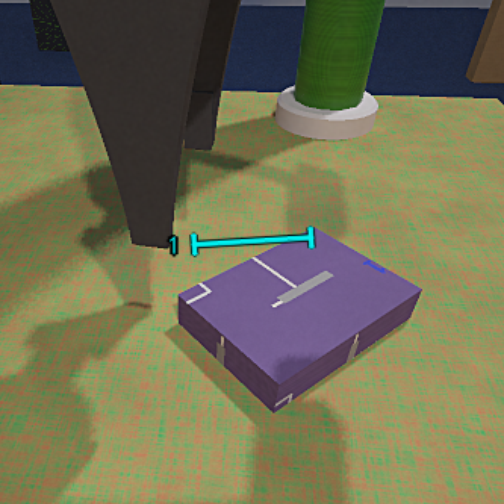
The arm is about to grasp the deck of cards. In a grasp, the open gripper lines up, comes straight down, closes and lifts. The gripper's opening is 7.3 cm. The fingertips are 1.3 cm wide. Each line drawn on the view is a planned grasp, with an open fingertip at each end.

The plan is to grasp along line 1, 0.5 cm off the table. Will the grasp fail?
Yes.
